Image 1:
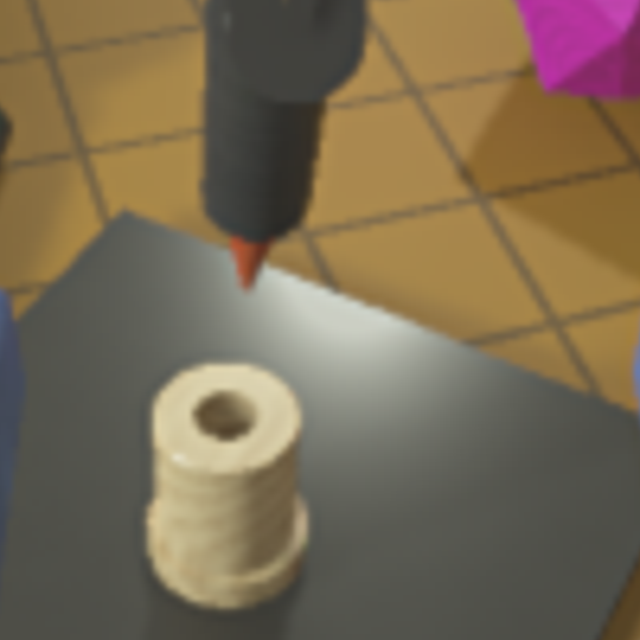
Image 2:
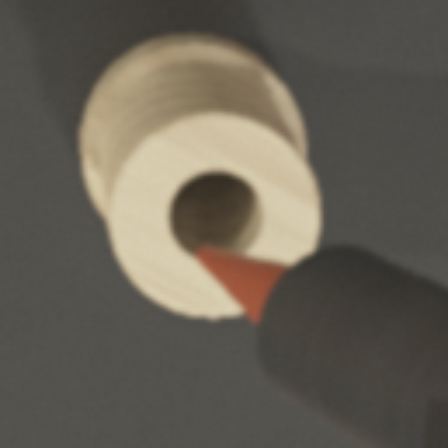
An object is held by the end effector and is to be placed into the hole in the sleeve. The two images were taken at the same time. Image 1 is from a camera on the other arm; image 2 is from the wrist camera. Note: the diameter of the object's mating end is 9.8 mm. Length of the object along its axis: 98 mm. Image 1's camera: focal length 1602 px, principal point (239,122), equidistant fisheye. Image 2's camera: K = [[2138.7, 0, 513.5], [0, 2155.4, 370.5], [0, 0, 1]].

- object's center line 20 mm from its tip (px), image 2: (289,303)
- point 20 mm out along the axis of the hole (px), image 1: (225,331)
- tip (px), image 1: (247,286)
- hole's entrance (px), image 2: (216,216)
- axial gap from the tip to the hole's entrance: 26.3 mm
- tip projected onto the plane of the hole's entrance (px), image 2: (184,188)
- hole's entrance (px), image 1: (226,415)
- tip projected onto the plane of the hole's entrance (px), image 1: (246,399)
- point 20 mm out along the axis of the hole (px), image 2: (233,268)
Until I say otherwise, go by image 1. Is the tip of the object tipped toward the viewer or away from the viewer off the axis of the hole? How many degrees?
19 degrees away
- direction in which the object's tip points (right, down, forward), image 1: [-0.04, 0.54, 0.84]
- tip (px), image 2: (204,255)
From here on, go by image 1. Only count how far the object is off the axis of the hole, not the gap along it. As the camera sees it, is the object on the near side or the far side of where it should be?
the far side
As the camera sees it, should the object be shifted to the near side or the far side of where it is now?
the near side
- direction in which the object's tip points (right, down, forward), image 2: [-0.53, -0.27, 0.81]
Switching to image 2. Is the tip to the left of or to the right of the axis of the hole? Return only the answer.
left
